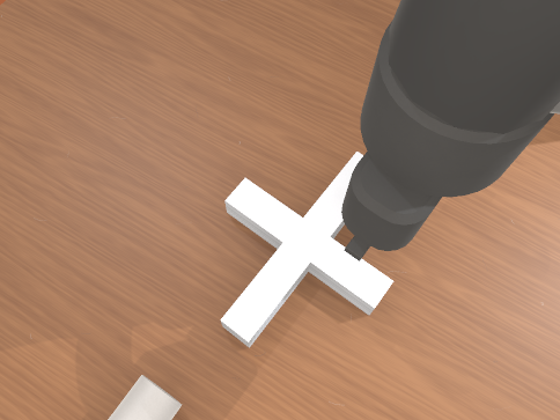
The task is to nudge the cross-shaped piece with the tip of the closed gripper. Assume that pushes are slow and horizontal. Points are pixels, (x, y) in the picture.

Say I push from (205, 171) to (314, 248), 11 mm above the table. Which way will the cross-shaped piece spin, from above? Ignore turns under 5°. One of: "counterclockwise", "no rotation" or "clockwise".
no rotation
